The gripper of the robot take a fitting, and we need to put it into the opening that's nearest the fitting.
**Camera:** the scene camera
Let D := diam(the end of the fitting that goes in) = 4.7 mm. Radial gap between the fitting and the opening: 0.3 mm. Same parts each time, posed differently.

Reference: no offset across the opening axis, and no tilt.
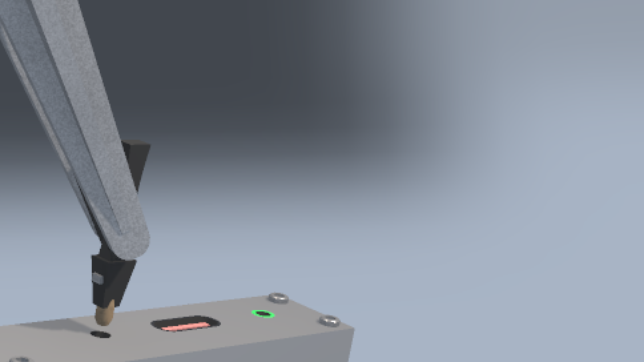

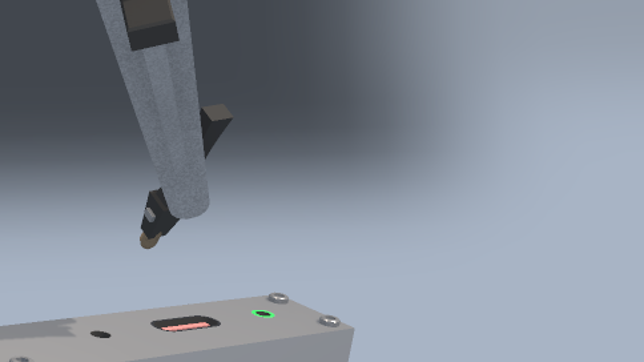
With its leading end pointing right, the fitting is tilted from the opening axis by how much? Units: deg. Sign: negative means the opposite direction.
-13

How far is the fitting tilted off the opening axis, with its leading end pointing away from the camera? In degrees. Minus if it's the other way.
29

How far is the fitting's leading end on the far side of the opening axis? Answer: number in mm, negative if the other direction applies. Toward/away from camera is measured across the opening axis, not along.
0.8
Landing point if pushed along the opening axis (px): (129, 337)

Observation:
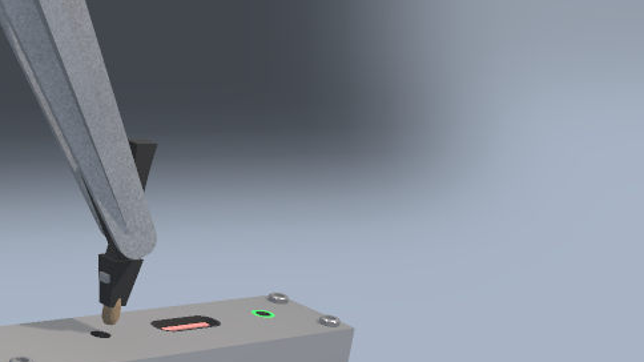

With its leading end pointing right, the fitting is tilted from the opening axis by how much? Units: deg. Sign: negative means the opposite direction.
0

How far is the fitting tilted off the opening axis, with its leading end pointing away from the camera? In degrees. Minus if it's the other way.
0

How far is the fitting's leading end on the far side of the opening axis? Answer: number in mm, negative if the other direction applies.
0.1
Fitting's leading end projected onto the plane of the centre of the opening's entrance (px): (107, 335)

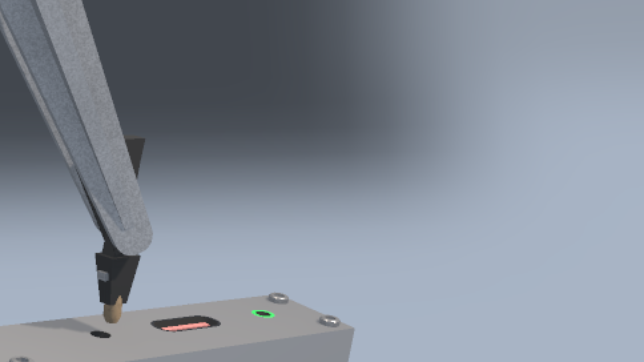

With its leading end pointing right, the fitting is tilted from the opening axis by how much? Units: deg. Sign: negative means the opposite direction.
4

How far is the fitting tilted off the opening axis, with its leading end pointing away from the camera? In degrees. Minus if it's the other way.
-2

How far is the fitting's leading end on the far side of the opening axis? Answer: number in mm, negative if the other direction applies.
0.1
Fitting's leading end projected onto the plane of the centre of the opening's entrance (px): (109, 335)

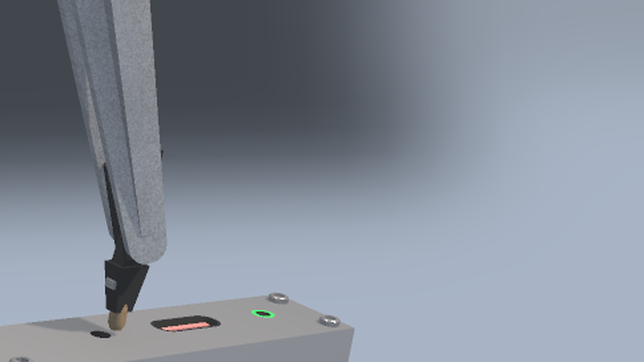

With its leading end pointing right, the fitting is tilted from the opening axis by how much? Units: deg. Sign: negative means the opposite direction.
0

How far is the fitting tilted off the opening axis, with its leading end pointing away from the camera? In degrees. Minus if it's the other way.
0

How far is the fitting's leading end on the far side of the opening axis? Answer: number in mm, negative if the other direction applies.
1.1
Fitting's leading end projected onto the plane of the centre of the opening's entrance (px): (114, 335)

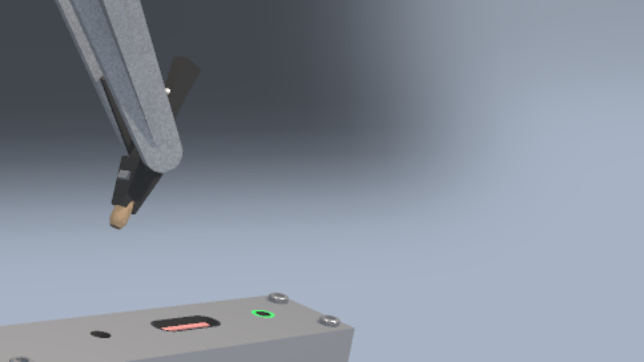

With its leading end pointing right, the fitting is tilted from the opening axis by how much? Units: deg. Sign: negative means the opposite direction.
-13

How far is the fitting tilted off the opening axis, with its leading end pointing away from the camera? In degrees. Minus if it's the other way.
-28

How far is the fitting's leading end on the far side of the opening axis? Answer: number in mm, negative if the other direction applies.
-2.4
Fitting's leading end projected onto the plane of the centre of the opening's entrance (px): (95, 336)

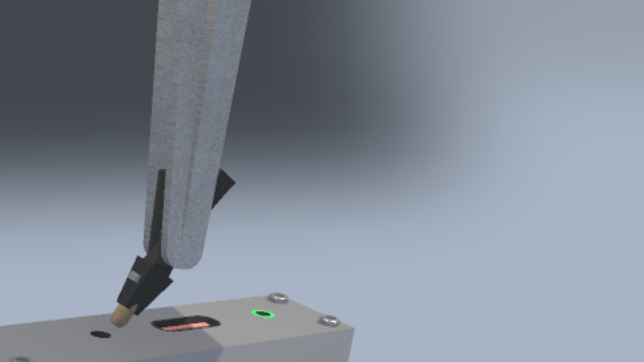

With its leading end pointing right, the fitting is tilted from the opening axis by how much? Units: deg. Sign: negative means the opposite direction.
-26

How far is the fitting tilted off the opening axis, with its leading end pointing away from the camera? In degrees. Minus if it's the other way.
-20

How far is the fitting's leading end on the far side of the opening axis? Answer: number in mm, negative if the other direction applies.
1.0
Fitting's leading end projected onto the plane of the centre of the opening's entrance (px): (113, 335)

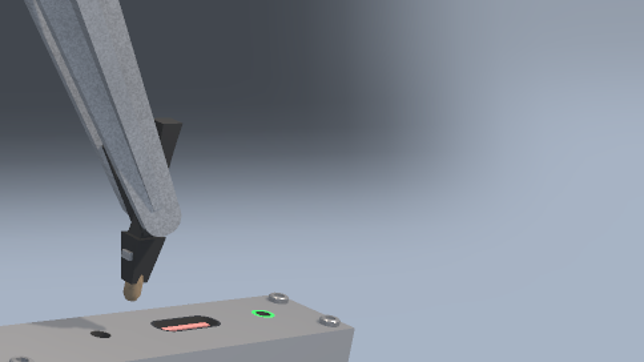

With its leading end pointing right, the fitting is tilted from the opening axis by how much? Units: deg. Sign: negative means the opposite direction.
-1

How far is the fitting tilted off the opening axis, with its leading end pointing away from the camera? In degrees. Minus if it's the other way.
3

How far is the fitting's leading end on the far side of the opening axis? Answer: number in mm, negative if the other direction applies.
2.0
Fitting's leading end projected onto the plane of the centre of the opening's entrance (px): (124, 335)
